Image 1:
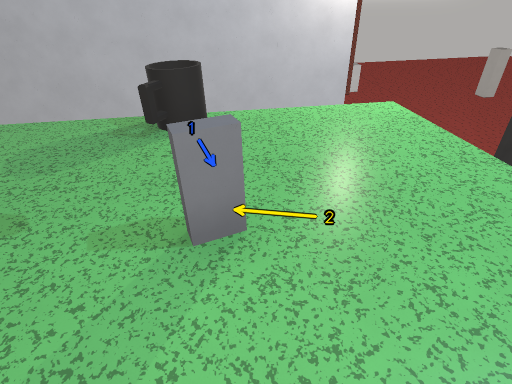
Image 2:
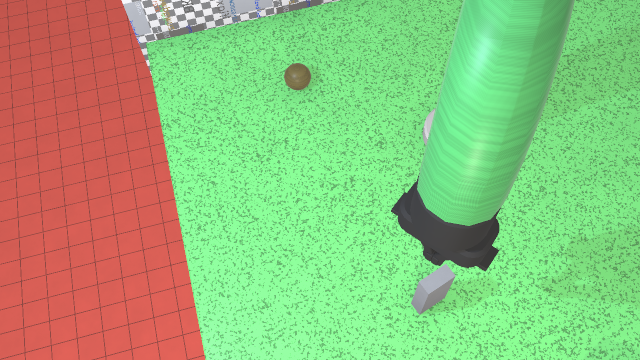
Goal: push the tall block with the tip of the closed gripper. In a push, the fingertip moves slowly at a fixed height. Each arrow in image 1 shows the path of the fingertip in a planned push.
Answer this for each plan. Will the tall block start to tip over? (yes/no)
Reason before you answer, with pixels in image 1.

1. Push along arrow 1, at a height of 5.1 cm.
Center of mass: [211, 183]
Path: [199, 140] to [213, 164]
The push is 5.1 cm up, and the edge of the base is 1.0 cm past the center of mass.
Tipping takes table friction over about 0.2, and most tables have more.
Answer: yes
